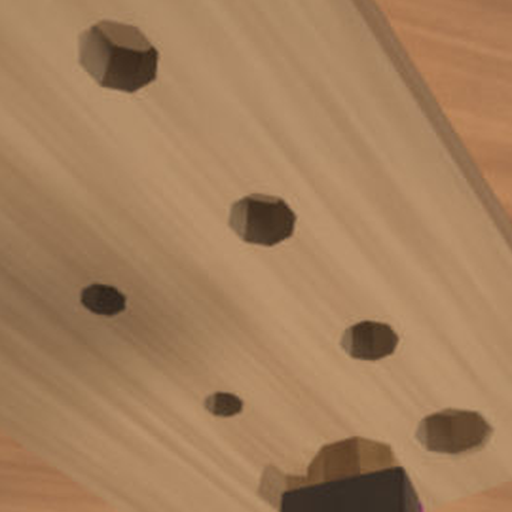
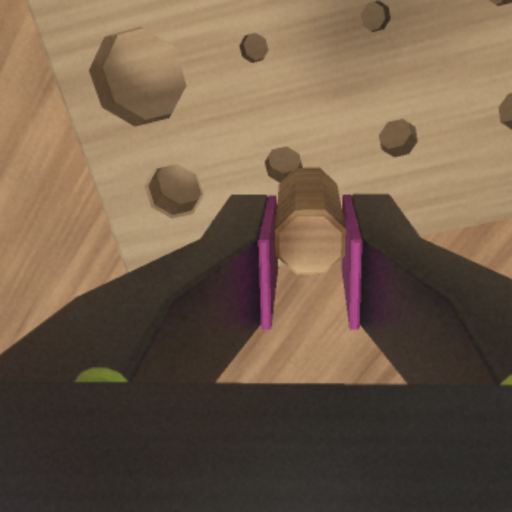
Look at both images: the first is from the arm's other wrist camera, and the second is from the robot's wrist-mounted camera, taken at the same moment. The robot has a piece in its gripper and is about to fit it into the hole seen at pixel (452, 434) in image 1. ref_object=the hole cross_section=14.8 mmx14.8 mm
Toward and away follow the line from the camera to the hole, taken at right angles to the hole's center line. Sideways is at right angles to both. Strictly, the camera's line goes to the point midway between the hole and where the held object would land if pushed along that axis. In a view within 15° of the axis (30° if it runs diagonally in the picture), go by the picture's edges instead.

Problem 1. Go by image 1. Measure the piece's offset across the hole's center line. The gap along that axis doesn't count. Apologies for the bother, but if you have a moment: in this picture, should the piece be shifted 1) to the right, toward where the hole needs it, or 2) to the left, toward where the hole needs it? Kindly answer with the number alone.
1

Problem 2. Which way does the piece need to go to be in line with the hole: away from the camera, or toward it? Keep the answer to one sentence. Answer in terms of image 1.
It needs to go away from the camera.
